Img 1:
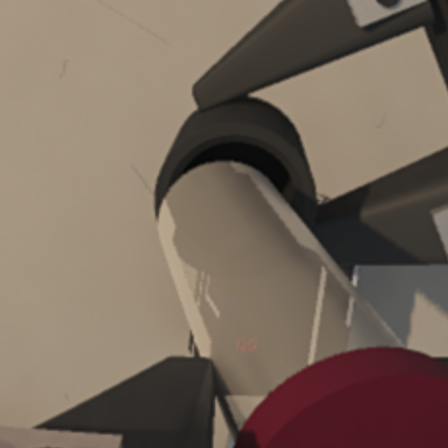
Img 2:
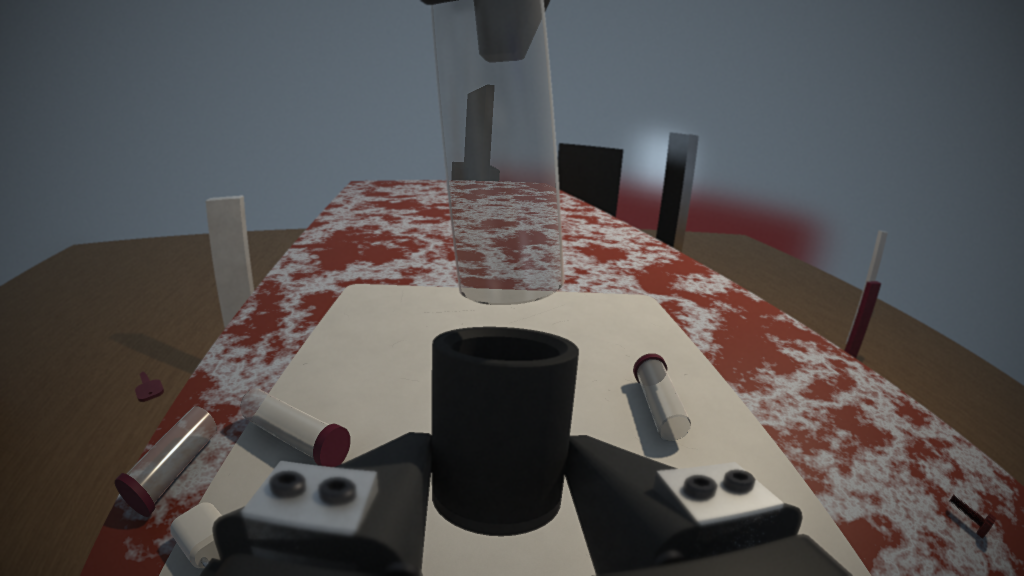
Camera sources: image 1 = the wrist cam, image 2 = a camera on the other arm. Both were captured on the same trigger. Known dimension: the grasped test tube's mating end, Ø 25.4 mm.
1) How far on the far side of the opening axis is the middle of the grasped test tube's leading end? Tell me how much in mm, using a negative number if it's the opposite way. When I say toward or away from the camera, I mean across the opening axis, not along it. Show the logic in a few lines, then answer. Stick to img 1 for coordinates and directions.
Img 1: tip at (220, 220), opening at (235, 203)
Img 2: tip at (511, 288), opening at (505, 342)
Let g be the gap along the axis, d the offset away from img 1's camera, and s the offset to the right in img 1
s ≈ -2.7 mm
In img 1 it looks 3.7 mm out along the axis: 0.26 g + 0.97 d + 0.03 s = 3.7
In img 2 it looks 13.2 mm out along the axis: 0.97 g + 0.1 d - 0.23 s = 13.2
Solving: g = 12.9 mm, d = 0.4 mm
=> +0.4
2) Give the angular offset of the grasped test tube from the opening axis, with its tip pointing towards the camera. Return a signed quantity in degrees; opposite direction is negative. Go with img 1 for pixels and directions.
+3
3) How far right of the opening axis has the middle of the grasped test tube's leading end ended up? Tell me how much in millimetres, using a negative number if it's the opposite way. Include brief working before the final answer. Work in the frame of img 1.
Tip at (220, 220), opening at (235, 203)
Gap along the axis ≈ 12.9 mm
Pushed straight in, it lands at (222, 204)
Its miss has a component of 12.6 px left
Scale that way ≈ 4.66 px/mm
Offset = 12.6 / 4.66 = 2.7 mm
=> -2.7
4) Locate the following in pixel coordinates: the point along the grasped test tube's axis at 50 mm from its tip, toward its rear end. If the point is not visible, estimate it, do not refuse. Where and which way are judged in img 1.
(285, 337)
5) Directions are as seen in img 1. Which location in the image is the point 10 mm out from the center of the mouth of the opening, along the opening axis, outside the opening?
(234, 216)
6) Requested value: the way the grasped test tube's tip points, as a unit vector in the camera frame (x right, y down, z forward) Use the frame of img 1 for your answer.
[-0.31, -0.17, 0.94]
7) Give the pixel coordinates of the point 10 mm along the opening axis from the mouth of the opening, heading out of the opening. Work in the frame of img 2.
(508, 301)
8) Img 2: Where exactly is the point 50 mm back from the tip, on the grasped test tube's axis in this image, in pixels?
(493, 76)
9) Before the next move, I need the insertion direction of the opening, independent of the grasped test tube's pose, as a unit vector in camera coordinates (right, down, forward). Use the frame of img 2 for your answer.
[-0.06, 0.99, 0.14]
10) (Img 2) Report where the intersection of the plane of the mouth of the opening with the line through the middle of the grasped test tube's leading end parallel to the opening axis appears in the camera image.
(508, 340)
